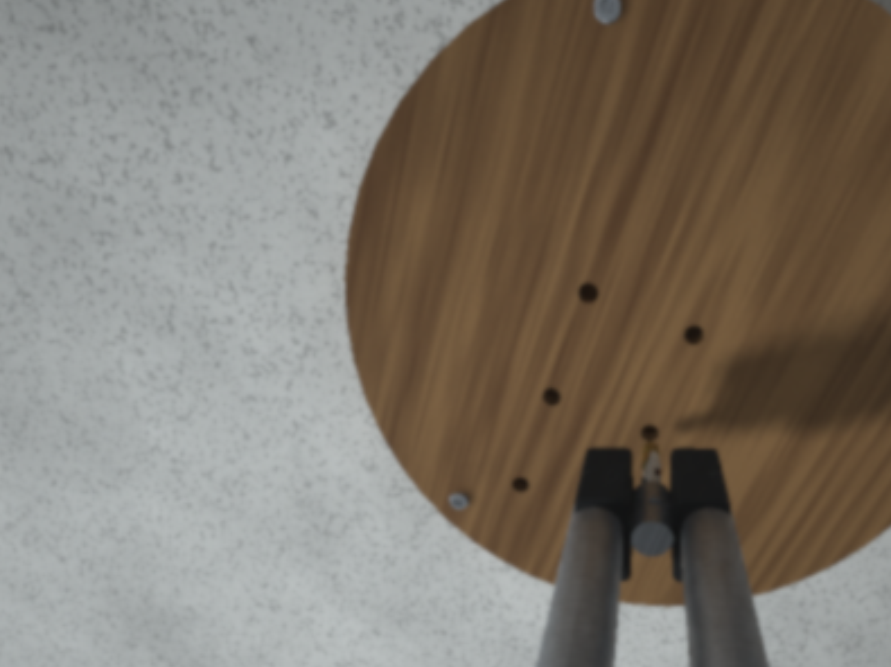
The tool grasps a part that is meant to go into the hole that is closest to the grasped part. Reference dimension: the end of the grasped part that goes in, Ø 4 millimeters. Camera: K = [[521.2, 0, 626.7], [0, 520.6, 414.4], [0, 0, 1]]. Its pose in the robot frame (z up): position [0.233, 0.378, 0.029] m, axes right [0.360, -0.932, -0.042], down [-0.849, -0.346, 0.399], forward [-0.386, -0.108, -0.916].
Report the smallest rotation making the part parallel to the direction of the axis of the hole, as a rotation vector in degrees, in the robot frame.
[0, -1, 0]
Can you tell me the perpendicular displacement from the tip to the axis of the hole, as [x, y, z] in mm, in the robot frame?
[0.9, 0.6, 0.0]
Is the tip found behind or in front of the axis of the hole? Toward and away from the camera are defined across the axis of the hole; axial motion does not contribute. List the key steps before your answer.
Tip at (650, 449), hole at (649, 433)
Gap along the axis ≈ 6.6 mm
Pushed straight in, it lands at (650, 437)
Its miss has a component of 4.0 px away from the viewer
Scale that way ≈ 3.68 px/mm
Offset = 4.0 / 3.68 = 1.1 mm
So: Behind
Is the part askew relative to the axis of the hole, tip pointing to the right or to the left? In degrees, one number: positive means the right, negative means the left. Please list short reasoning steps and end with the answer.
Tip at (650, 449)
30 mm back along its center line: (651, 522)
If it were straight, that would be at (650, 525)
The difference has a component of 1.1 px to the right
At about 5.53 px/mm, that's 1.1 / 5.53 = 0.2 mm
Its tail end leans asin(0.2 / 30) = 0° that way
So: 0
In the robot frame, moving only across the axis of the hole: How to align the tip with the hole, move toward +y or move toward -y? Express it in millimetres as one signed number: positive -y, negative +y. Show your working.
Move to the right ≈ -0.2 mm, along [0.37, -0.93, 0.00]
Move away from the viewer ≈ -1.1 mm, along [-0.93, -0.37, 0.00]
y: -0.2 × -0.93 + -1.1 × -0.37 = 0.6 mm
So: -0.6
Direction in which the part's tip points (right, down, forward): [0.04, -0.38, 0.92]
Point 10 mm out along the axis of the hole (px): (649, 451)
